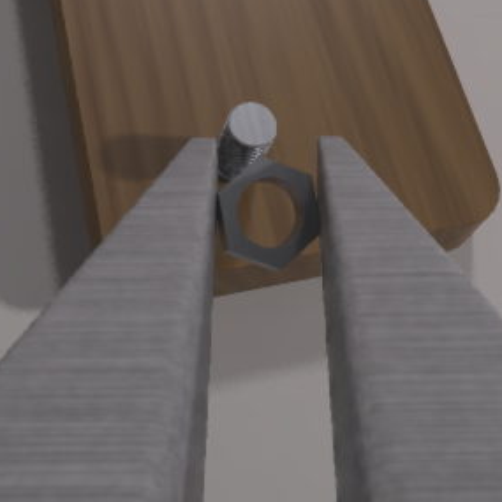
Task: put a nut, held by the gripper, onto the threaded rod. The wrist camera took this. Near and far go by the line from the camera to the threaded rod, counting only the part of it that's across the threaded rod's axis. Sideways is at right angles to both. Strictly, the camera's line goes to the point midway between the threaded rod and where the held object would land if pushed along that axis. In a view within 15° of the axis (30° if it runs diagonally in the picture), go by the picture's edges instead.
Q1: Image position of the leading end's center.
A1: x=262, y=215
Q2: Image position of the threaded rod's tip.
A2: x=252, y=123
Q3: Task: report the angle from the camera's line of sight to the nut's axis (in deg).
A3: 10°
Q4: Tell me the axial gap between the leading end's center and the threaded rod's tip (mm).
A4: 6 mm
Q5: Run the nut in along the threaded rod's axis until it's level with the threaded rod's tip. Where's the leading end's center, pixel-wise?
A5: x=251, y=236
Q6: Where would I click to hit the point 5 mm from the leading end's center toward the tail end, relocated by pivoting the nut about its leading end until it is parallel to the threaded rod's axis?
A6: x=273, y=196
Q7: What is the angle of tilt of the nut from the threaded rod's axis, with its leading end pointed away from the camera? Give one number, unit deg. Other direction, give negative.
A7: 18
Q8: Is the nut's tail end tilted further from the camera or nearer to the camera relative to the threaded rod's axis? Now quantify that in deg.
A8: Nearer, 18°
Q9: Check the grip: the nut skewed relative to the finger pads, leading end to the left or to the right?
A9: Left
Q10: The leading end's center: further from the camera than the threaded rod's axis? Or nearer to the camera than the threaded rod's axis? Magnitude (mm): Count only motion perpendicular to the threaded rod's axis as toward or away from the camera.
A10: Nearer, 12 mm
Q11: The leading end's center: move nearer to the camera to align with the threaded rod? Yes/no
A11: No
